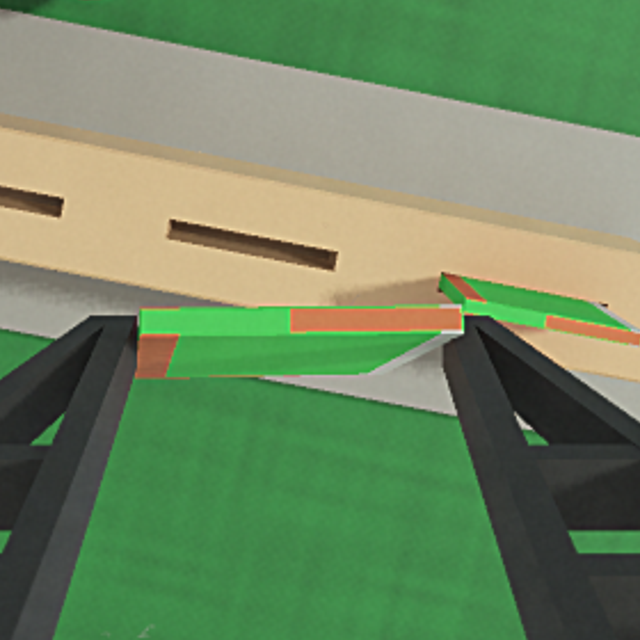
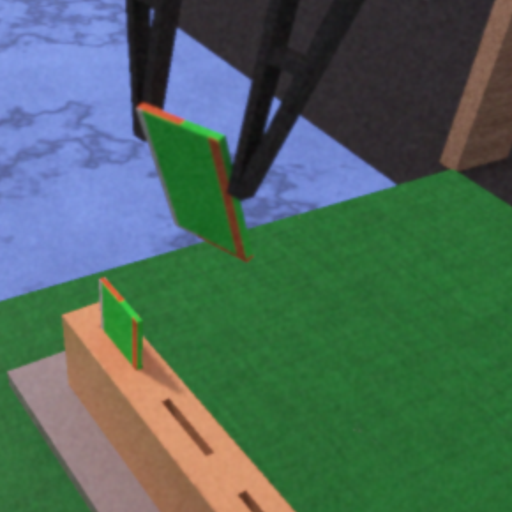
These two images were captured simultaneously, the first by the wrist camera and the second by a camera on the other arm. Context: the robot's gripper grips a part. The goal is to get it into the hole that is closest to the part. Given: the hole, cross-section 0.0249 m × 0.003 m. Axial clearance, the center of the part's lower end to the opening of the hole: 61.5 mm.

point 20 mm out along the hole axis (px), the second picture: (191, 377)
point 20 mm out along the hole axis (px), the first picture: (251, 264)
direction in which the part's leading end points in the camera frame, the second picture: [0.25, 0.53, 0.81]
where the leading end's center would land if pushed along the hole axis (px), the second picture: (195, 418)

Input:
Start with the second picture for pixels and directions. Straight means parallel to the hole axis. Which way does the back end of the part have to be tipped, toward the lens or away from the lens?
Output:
Away from the lens

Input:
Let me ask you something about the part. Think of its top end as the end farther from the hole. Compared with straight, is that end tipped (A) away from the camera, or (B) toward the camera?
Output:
B
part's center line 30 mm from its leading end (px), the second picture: (181, 129)
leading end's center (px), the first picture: (259, 365)
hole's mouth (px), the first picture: (252, 245)
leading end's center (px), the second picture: (212, 241)
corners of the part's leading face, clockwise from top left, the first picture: (134, 356), (380, 353), (381, 374), (134, 378)

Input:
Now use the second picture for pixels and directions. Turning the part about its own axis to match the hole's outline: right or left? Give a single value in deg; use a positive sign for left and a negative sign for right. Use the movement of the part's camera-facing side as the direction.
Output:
11
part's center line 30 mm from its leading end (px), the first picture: (300, 324)
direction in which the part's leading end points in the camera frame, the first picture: [-0.13, 0.27, 0.95]
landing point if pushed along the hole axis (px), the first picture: (257, 272)

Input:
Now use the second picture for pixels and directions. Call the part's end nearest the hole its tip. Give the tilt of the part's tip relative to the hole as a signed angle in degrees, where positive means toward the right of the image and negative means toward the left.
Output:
+16°
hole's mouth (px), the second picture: (187, 426)

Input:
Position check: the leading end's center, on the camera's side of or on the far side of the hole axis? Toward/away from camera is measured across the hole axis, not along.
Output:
far side
